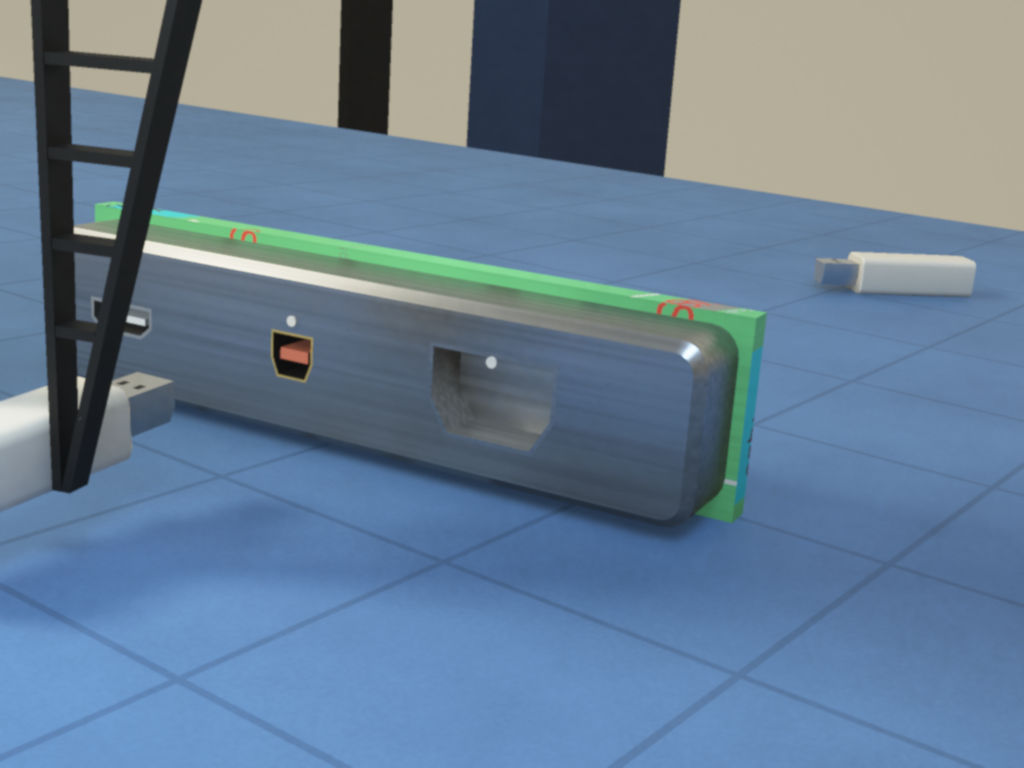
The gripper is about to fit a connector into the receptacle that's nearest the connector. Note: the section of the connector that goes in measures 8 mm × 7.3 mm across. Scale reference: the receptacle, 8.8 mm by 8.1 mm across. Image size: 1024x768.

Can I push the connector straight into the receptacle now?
No. Swing the connector's back end 2° up in the image and 2° towards the camera, pivoting on its tip. Then slide it straight in.
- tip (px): [157, 397]
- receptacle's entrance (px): [291, 356]
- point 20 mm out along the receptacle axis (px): [221, 379]
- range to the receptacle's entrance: 25.4 cm
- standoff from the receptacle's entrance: 3.5 cm
